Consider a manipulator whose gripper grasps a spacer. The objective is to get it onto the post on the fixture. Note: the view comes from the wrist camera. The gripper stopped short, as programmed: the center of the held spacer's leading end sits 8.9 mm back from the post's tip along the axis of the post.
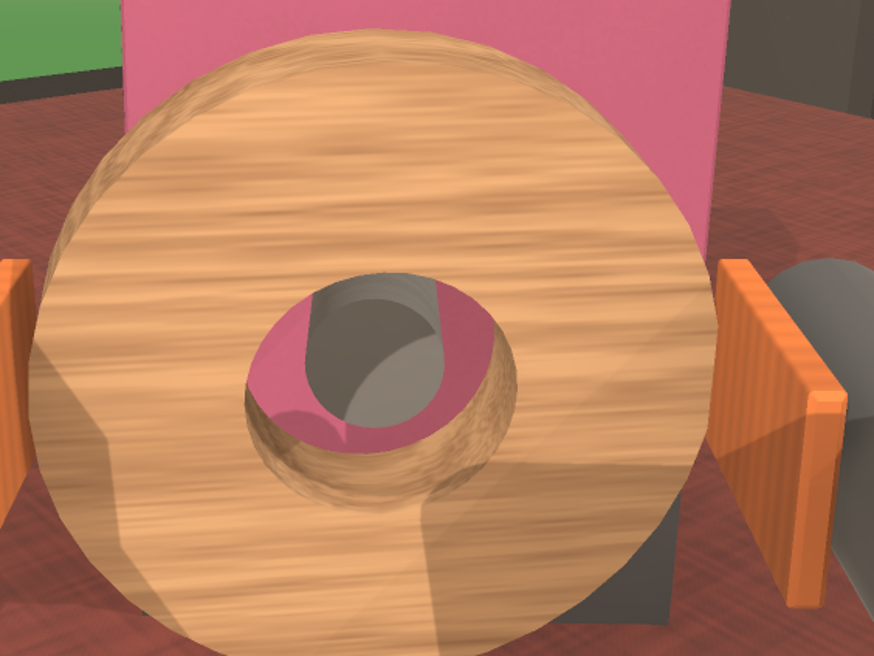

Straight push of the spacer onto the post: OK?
Not yet. Tilt the spacer's tail end 7° left and 5° towards the camera, pivoting on its leading end. Move the spacer 6 mm away from the camera. Then slide it straight on.
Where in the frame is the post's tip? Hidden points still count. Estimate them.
[374, 364]
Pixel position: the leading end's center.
[368, 343]
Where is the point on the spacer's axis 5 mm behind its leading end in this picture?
[375, 372]
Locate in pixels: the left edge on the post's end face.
[304, 363]
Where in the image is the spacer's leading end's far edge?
[364, 607]
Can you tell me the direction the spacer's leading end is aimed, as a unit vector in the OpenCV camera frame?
[-0.12, -0.40, 0.91]
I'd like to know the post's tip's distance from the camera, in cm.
13.2 cm
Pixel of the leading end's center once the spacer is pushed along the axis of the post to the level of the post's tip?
[368, 305]
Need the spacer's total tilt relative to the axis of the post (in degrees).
9
